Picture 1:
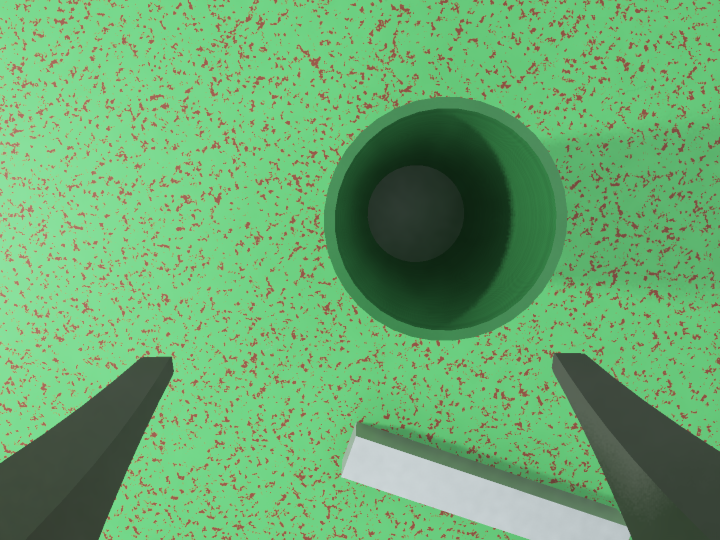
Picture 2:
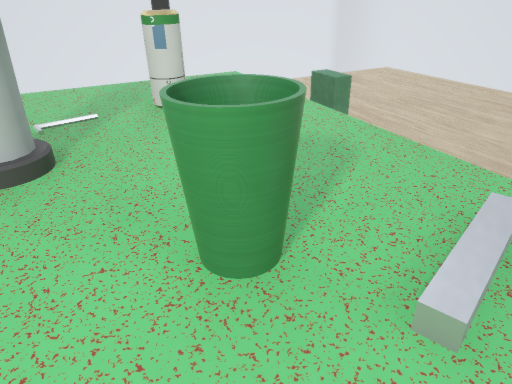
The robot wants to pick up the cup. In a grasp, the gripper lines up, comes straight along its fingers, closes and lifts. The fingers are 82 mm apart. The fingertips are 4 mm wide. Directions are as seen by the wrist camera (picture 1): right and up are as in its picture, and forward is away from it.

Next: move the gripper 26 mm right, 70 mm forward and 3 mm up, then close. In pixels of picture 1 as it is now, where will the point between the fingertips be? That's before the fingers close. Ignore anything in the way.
[439, 320]

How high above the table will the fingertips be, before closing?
105 mm

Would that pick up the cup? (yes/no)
no

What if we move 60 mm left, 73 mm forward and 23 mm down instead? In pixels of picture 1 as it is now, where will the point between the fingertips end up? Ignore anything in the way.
[183, 397]

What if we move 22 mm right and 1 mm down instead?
[464, 368]
